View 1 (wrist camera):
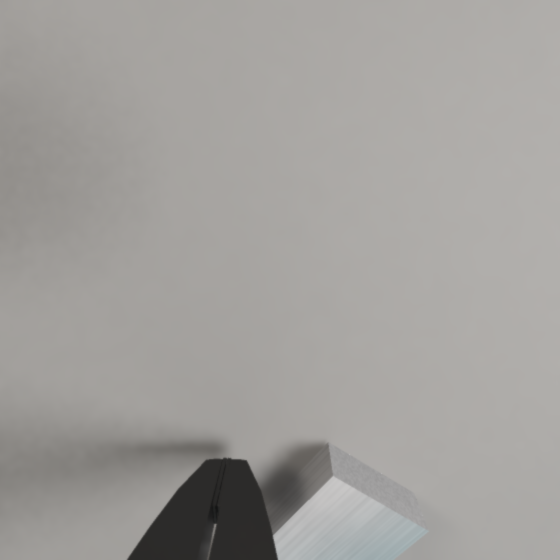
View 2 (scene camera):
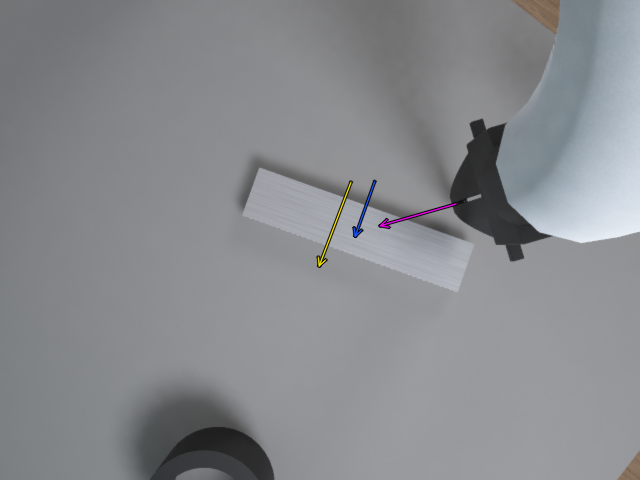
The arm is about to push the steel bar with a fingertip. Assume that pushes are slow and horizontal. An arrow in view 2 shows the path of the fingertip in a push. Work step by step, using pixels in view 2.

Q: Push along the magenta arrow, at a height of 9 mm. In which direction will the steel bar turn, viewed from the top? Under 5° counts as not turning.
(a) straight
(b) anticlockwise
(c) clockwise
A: Center of mass: (357, 230)
Path: (456, 203) to (380, 225)
Looking along the push, its line passes 2 mm left of the center of mass.
The fingertip meets that side 54° from head-on, so it slides along it, and the force ends up left of the center of mass.
That turns it clockwise.
Answer: c
